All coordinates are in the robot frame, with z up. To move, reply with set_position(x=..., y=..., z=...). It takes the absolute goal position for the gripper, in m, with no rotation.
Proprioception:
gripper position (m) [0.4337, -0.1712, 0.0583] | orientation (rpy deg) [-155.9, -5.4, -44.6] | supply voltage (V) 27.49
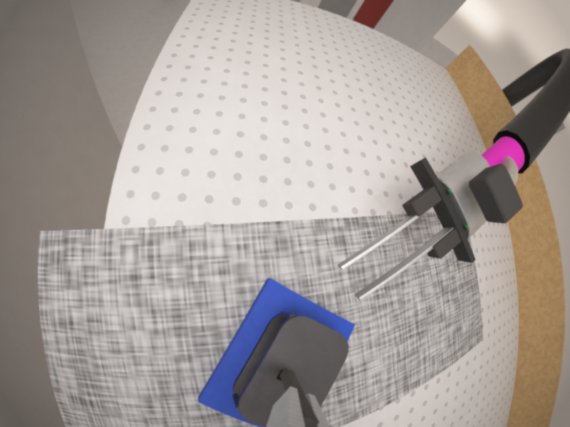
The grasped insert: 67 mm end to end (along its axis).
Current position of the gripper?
[0.4337, -0.1712, 0.0583]

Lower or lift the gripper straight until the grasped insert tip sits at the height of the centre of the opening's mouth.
set_position(x=0.4337, y=-0.1712, z=0.0564)
